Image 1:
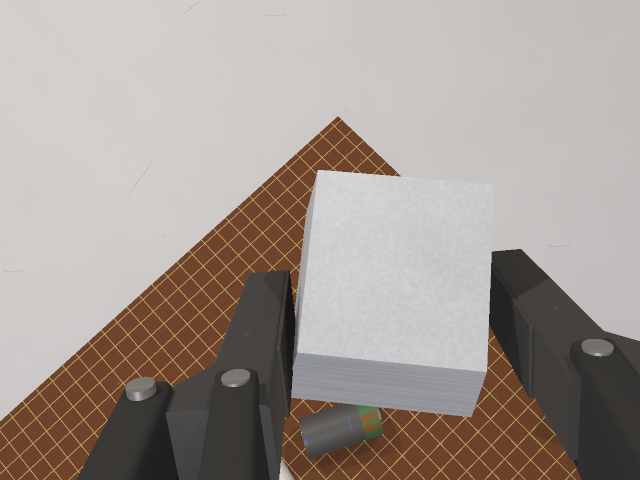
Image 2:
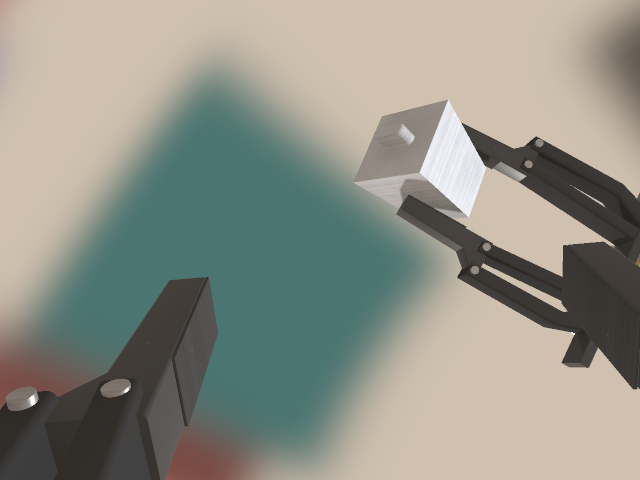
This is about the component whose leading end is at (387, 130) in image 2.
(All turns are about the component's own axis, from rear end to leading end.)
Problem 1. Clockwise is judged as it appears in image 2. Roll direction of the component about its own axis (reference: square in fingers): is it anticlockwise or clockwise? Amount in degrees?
11° anticlockwise
